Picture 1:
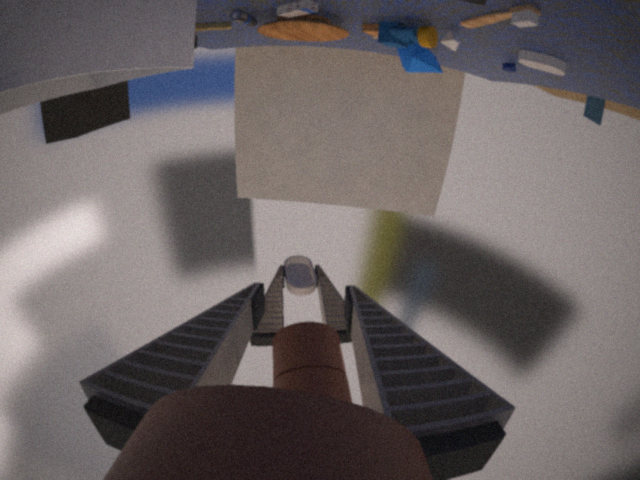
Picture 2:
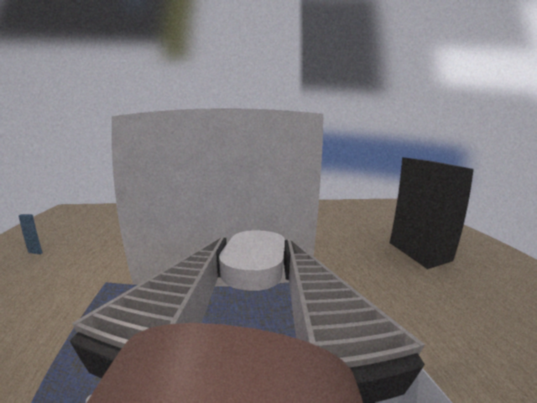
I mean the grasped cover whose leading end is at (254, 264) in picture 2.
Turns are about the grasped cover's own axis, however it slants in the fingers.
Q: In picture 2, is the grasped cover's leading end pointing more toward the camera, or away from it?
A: away
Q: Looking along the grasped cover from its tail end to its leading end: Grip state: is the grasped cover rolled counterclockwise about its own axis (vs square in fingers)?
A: no
